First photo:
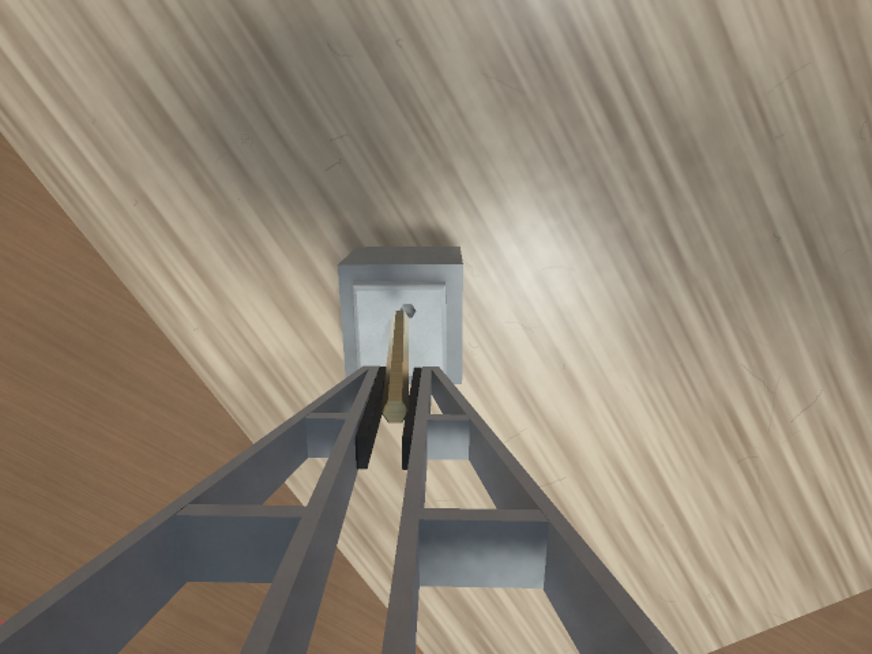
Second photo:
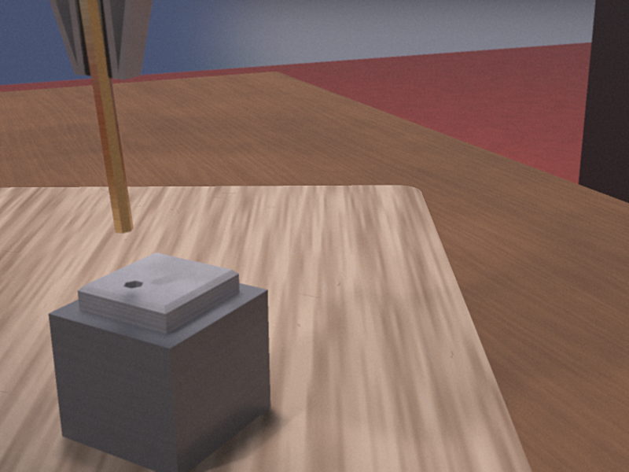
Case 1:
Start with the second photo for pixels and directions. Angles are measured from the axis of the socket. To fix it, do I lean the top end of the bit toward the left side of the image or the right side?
Right side
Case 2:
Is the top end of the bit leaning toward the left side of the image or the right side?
Left side
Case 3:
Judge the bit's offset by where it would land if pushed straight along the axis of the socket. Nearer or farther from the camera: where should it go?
farther
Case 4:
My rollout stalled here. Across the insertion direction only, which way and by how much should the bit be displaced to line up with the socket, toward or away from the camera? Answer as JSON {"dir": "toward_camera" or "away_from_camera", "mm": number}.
{"dir": "away_from_camera", "mm": 2.7}
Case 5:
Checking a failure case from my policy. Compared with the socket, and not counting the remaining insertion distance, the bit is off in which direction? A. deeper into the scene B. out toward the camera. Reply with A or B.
B
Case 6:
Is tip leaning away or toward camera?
toward
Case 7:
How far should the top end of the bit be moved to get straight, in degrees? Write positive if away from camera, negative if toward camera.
-2°
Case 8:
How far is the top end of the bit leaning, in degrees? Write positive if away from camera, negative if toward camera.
+2°
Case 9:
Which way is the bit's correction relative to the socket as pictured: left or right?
Right
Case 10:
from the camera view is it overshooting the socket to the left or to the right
to the left
